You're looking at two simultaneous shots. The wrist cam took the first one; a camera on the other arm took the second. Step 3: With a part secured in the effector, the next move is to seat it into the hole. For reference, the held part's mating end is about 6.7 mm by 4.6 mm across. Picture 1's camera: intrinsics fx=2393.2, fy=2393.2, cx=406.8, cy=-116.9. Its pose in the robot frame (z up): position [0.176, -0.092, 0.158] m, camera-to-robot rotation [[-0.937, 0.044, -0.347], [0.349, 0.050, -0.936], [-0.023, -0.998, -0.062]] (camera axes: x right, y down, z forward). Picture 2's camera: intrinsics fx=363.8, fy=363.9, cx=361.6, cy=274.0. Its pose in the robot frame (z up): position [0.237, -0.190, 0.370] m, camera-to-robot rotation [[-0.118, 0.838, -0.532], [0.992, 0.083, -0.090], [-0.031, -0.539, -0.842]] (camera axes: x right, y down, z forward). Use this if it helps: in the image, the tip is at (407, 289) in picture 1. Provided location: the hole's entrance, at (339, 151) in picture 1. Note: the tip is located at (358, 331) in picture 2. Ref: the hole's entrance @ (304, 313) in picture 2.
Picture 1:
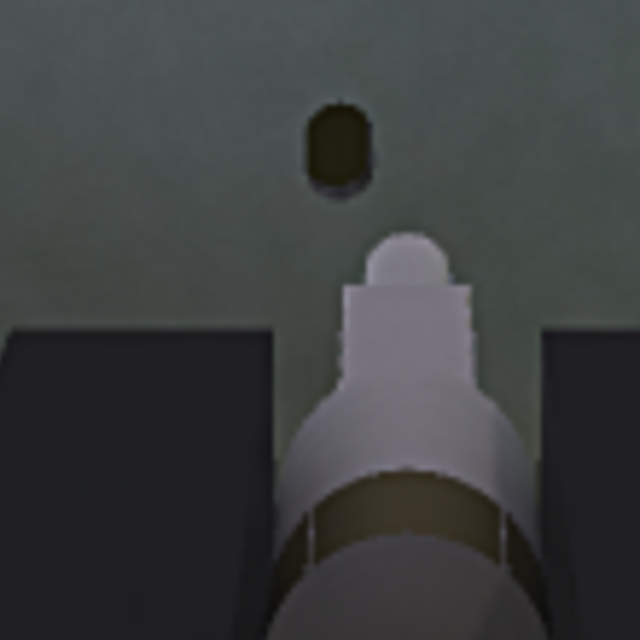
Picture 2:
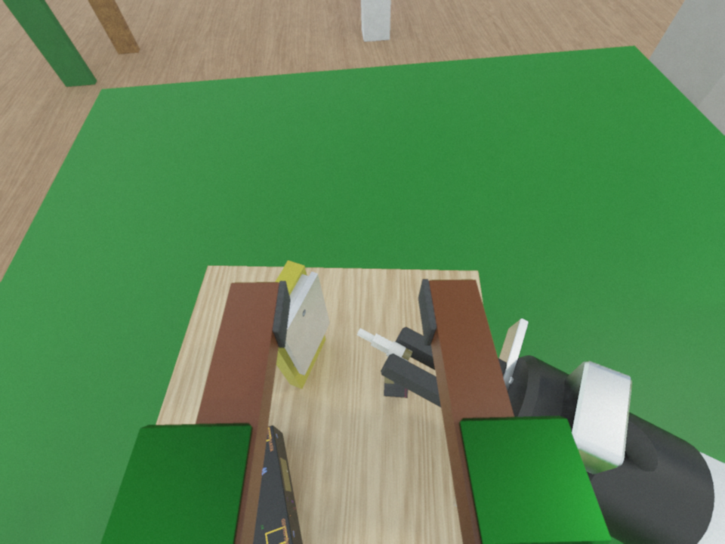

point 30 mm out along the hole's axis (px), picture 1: (373, 237)
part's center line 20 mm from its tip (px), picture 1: (407, 454)
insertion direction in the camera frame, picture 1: [-0.10, -0.06, 0.99]
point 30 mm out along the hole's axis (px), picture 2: (340, 326)
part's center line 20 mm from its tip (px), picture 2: (383, 344)
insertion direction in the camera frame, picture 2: [-0.93, -0.30, 0.22]
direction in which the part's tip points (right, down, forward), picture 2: [-0.88, -0.45, 0.14]
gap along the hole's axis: 0.0436 m
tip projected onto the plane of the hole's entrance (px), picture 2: (304, 312)
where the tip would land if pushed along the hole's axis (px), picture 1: (349, 152)
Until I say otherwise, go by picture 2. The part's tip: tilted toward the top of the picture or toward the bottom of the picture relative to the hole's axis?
up
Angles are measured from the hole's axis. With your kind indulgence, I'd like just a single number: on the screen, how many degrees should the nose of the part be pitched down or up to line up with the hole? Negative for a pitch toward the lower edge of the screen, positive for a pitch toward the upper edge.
-8.4°
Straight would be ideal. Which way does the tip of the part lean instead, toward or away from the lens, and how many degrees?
Toward the lens, 6.1°
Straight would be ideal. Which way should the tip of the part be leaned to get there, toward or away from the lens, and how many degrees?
Away from the lens, 6.1°
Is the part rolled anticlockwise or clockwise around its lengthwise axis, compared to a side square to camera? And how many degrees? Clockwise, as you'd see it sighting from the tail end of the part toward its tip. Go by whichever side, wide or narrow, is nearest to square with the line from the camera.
Unclear from this view: probably between 38.0 degrees clockwise and 11.0 degrees anticlockwise. A closer look or another angle would help.
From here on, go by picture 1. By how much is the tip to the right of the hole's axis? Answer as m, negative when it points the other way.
0.0007
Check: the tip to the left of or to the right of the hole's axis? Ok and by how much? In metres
right, 0.0007 m
